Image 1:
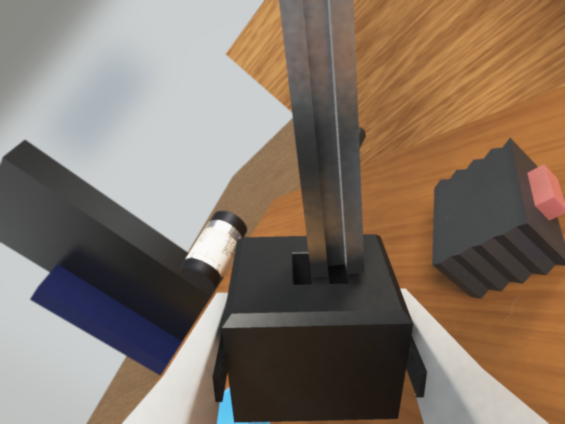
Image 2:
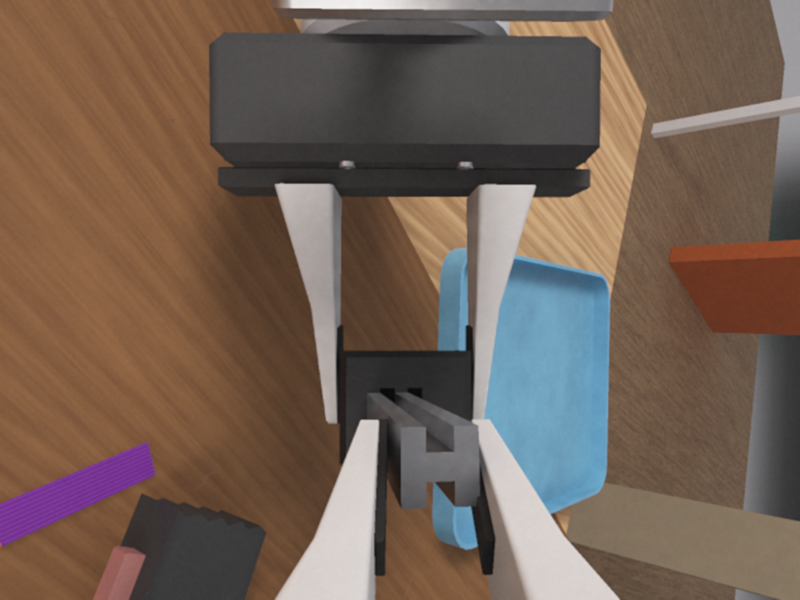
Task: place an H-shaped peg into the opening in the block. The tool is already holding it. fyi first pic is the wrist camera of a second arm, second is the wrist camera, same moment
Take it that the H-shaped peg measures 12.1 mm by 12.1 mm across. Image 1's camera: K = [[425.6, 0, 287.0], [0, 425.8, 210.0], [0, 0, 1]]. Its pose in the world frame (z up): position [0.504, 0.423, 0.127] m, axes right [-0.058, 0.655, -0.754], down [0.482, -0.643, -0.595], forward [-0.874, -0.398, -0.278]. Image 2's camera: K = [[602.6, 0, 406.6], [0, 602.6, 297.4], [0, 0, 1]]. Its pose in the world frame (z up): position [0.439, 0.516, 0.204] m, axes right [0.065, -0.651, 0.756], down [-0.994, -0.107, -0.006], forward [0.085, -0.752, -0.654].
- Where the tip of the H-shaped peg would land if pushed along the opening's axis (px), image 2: (387, 413)
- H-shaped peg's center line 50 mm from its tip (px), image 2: (409, 435)
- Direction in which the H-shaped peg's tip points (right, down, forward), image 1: [0.12, 0.86, 0.49]
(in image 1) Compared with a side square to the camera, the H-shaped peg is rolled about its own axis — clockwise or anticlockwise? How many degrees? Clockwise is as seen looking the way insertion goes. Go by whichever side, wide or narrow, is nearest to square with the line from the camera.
Anticlockwise, 4°
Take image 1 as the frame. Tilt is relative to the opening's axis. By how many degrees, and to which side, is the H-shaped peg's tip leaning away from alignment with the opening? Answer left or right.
6 degrees, right
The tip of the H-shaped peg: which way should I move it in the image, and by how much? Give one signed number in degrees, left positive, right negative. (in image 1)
6°
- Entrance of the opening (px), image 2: (400, 409)
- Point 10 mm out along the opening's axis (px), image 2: (401, 413)
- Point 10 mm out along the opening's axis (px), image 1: (319, 231)
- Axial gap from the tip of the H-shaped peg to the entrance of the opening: 1 mm
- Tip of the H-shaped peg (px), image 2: (387, 413)
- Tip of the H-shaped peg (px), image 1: (335, 259)
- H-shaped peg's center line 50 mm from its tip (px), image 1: (317, 39)
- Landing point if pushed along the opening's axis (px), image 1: (334, 264)
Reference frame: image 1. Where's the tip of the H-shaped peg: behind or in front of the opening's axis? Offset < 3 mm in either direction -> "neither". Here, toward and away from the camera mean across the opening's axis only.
neither
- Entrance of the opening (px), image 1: (319, 267)
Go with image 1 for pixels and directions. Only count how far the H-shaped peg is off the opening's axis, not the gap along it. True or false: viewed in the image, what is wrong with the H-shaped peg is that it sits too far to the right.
True
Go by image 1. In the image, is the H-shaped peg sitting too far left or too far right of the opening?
Right
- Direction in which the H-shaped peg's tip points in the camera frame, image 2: [-0.13, 0.10, 0.99]
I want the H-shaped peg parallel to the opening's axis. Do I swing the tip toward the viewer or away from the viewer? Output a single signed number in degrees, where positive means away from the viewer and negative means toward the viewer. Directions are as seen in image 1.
-1
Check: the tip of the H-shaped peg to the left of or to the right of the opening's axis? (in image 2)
Left
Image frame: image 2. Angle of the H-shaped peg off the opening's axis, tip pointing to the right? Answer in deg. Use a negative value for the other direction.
-6
